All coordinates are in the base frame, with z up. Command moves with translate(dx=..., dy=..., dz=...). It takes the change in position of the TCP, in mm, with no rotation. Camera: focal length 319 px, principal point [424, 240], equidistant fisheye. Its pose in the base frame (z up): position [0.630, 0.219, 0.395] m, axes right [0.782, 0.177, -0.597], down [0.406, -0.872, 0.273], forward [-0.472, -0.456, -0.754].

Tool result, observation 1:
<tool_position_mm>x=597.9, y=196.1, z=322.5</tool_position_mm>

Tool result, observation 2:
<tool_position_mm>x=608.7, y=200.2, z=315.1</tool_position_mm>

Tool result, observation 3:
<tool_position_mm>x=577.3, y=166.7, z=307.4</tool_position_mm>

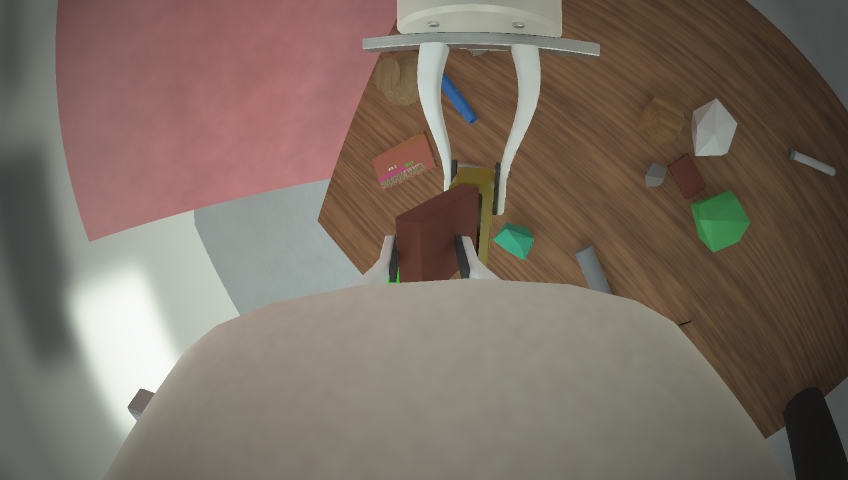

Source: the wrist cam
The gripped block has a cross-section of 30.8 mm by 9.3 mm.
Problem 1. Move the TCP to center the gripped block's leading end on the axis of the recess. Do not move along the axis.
translate(dx=1.0, dy=-4.0, dz=-0.4)

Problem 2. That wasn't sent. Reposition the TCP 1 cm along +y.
translate(dx=0.0, dy=10.0, dz=0.0)

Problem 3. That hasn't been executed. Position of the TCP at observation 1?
x=597.9, y=196.1, z=322.5

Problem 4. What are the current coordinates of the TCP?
x=577.3, y=166.7, z=307.4
